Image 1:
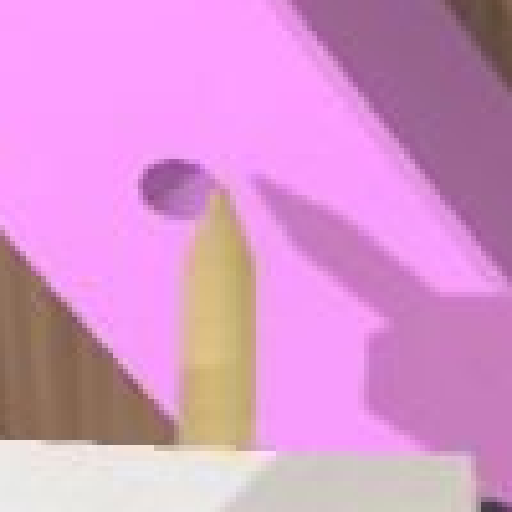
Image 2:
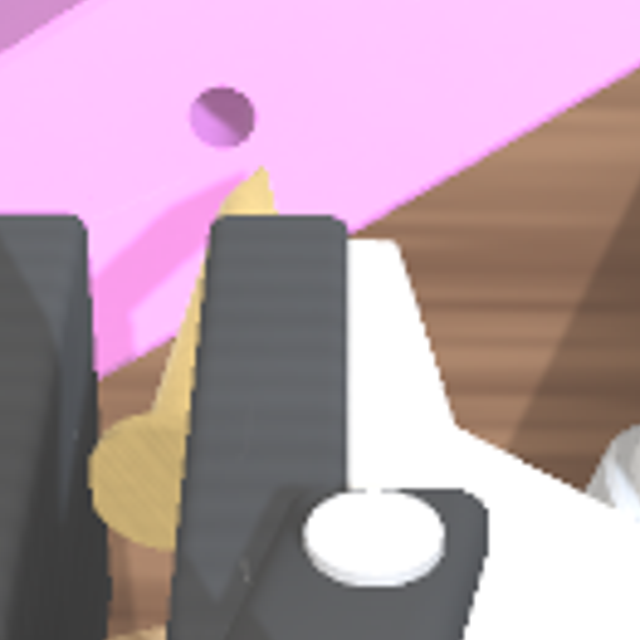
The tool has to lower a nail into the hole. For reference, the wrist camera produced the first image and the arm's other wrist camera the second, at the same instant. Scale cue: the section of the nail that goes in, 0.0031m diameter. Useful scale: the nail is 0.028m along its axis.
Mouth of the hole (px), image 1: (179, 190)
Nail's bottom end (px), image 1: (220, 185)
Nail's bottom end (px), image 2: (263, 169)
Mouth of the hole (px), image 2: (222, 117)
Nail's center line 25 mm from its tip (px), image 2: (175, 451)
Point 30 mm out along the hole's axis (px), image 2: (184, 393)
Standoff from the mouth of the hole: 2.1 mm
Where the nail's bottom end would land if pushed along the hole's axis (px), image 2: (264, 154)
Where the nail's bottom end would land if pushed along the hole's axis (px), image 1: (226, 156)
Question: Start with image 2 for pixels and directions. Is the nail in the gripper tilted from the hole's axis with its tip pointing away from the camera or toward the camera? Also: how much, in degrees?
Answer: Toward, 7 degrees
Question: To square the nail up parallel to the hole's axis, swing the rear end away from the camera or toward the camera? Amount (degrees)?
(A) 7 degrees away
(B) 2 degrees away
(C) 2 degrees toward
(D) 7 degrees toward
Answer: D
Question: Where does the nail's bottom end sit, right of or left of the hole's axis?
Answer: Right
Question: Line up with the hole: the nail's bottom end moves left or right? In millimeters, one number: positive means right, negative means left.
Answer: -2.5
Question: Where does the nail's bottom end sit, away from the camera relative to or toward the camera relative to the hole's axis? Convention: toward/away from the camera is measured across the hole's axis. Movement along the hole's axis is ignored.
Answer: Away
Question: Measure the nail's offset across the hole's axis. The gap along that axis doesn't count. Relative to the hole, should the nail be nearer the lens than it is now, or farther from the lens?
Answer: Nearer
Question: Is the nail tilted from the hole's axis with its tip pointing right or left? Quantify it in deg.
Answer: Right, 6 degrees
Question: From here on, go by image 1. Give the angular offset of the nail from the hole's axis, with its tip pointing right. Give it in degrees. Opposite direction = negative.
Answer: -7
